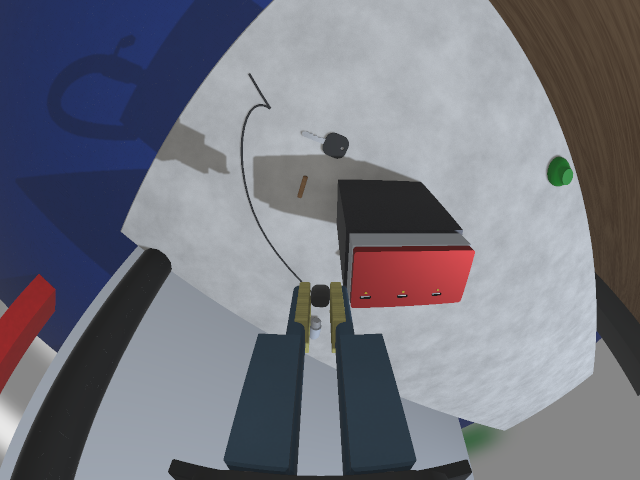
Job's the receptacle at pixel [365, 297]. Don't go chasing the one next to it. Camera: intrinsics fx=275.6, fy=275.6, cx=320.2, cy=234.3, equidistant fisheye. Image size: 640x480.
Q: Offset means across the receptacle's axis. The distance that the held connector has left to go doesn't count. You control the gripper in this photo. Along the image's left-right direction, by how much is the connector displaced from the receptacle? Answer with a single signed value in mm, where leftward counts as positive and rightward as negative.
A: +31 mm
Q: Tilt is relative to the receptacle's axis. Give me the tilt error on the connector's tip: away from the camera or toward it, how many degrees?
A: Away from the camera, 14°
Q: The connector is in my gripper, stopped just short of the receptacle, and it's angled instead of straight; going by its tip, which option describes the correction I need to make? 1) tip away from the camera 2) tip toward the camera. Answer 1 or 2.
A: 2
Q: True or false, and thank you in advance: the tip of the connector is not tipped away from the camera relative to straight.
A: False
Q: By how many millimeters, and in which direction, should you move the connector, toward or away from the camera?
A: 23 mm away from the camera
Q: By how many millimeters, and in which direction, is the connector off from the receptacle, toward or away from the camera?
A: 23 mm toward the camera
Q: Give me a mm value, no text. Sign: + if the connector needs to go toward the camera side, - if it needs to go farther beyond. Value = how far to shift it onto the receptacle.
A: -23
